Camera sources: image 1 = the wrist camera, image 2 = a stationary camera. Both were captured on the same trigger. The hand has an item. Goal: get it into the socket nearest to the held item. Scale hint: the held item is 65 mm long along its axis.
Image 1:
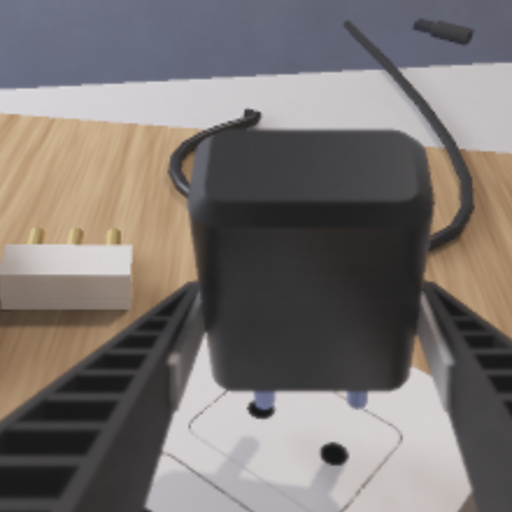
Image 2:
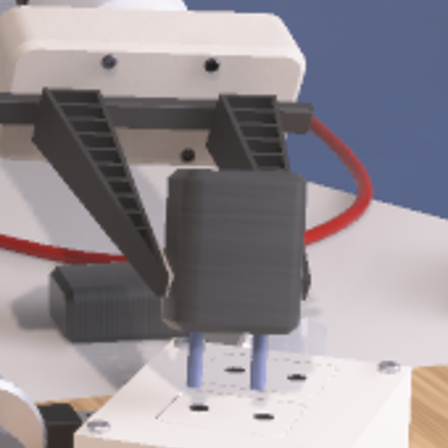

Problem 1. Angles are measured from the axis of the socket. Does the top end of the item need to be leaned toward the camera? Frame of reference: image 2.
Yes
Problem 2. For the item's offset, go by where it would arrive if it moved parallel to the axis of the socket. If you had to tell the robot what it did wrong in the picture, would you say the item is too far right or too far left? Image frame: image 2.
I'd say it's too far left.
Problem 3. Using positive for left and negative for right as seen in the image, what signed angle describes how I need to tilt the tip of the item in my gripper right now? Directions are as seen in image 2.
-2°
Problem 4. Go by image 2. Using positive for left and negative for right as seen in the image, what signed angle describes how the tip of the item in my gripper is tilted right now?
2°
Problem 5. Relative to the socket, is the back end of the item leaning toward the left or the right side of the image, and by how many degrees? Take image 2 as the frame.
Toward the right side, 2 degrees
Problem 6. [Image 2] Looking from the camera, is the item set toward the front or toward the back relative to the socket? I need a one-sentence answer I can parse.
It is set toward the front.
